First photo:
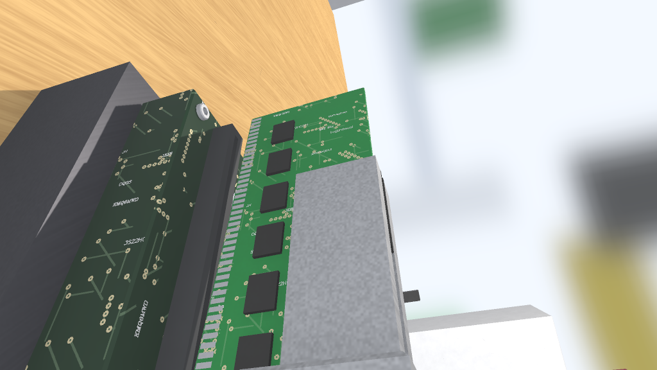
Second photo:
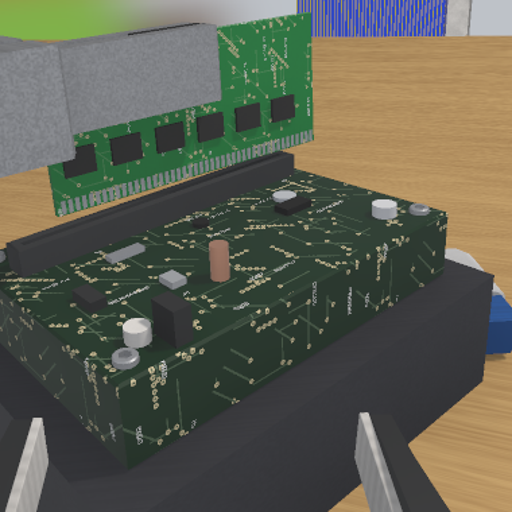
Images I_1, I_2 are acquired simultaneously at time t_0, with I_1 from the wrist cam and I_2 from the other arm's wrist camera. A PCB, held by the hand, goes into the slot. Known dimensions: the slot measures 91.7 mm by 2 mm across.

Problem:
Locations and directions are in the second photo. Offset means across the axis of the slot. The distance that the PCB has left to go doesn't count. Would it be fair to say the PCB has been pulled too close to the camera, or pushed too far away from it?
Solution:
pushed
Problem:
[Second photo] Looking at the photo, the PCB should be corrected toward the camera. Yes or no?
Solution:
Yes
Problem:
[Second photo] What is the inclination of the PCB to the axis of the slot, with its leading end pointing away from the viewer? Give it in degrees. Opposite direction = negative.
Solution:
-1
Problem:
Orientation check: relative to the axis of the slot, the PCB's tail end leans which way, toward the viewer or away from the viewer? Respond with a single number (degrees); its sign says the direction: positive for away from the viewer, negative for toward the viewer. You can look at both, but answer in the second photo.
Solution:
1
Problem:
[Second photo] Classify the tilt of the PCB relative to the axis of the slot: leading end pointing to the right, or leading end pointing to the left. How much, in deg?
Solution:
1° right
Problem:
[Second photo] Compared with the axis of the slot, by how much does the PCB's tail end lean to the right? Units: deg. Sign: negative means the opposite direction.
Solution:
-1
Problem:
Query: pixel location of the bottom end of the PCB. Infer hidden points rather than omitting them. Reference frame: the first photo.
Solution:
[229, 222]
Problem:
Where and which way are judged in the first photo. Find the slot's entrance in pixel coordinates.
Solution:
[213, 261]
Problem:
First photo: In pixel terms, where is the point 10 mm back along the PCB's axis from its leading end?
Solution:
[262, 215]
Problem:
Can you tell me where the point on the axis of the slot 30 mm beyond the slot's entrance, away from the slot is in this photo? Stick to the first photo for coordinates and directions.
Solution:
[325, 241]
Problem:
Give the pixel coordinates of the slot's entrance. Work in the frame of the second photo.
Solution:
[168, 192]
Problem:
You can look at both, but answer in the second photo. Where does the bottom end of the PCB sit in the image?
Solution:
[199, 174]
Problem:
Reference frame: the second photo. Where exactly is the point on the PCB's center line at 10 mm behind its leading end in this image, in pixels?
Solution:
[196, 141]
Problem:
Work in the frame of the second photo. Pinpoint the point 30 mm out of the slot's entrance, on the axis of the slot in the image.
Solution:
[159, 90]
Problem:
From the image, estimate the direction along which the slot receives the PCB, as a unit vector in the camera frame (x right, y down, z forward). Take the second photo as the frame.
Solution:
[0.07, 0.93, 0.36]
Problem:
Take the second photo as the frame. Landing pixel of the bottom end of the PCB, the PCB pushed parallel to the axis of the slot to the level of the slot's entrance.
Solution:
[200, 182]
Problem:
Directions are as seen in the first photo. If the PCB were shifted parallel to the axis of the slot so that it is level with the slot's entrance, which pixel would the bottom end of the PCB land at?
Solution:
[221, 223]
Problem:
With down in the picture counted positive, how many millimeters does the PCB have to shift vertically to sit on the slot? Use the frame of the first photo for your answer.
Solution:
9.5 mm
